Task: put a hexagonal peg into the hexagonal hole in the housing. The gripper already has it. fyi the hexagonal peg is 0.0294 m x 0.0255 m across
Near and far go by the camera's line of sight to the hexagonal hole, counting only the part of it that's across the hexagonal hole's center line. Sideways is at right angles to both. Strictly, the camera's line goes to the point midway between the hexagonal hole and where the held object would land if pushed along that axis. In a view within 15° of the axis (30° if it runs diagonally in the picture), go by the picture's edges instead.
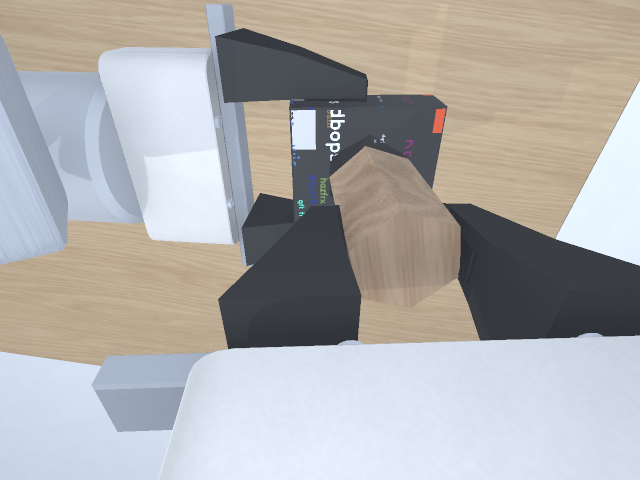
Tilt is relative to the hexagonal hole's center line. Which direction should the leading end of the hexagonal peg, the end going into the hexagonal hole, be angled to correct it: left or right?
right

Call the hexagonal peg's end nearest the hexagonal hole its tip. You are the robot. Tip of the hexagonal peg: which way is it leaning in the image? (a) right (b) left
b

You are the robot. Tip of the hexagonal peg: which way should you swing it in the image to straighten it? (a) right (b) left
a

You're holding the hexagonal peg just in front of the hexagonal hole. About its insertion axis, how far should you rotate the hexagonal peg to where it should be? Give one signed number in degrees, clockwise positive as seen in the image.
+12°

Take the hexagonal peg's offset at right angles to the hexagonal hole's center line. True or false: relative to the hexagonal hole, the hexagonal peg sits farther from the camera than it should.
False

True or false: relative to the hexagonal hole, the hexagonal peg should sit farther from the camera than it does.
True
